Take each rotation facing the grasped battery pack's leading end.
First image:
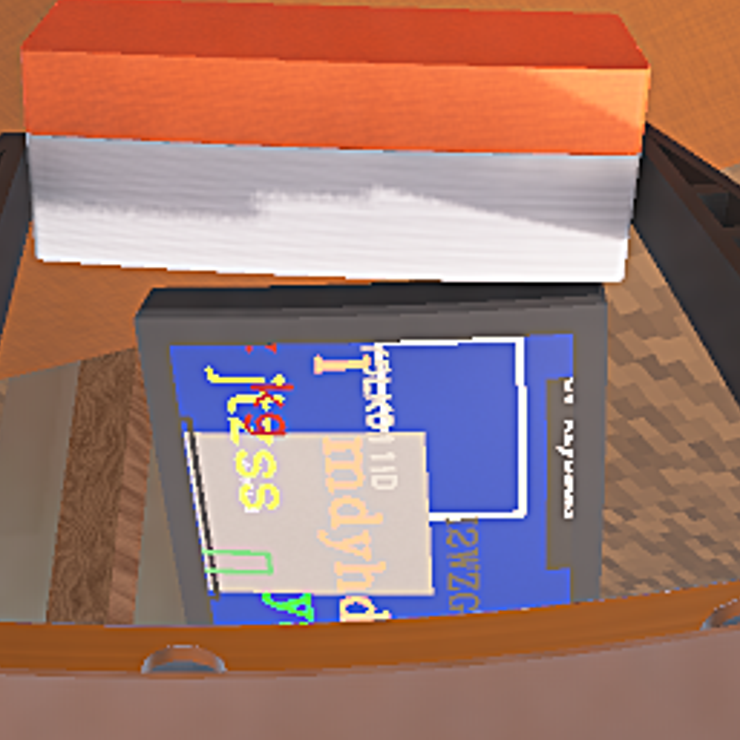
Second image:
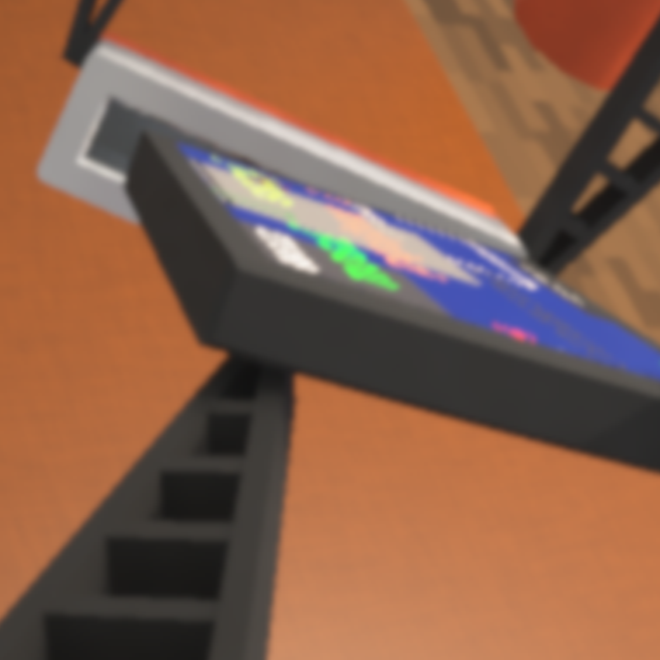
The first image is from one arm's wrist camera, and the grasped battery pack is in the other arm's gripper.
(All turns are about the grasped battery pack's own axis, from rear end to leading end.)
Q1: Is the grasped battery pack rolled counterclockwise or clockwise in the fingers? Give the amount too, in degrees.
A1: 21 degrees counterclockwise
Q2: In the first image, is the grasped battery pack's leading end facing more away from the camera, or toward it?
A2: Toward
